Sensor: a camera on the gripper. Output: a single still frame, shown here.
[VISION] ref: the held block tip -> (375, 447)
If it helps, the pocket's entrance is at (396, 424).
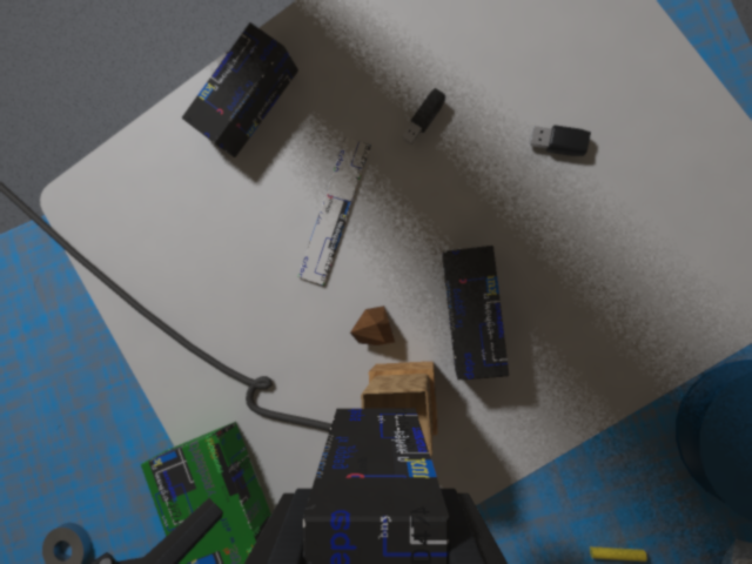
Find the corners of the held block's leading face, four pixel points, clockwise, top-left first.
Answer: (338, 409), (413, 409), (413, 484), (338, 484)
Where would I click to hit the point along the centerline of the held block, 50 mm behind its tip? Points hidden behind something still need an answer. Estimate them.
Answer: (375, 515)
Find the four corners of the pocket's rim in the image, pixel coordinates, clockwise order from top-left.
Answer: (363, 394), (425, 391), (430, 455), (367, 457)
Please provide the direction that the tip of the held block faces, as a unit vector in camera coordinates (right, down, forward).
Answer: [0.00, 0.00, 1.00]
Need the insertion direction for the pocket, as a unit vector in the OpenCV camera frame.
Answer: [0.13, 0.04, 0.99]
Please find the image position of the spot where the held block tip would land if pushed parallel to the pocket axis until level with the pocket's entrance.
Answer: (389, 413)
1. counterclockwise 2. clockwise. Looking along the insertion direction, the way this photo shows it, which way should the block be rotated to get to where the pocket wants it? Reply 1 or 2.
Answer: 1
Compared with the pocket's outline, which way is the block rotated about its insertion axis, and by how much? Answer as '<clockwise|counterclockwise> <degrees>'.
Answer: clockwise 4
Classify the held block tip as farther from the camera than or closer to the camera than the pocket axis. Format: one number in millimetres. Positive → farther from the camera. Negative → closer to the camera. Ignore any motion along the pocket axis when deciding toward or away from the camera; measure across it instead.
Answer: -3.9
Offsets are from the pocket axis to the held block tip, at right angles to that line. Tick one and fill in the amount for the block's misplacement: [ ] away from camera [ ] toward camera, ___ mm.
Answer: Toward camera, 3.9 mm
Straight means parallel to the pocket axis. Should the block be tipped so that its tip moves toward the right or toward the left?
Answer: Its tip should move toward the right.
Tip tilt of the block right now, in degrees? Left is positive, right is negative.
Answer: +8°
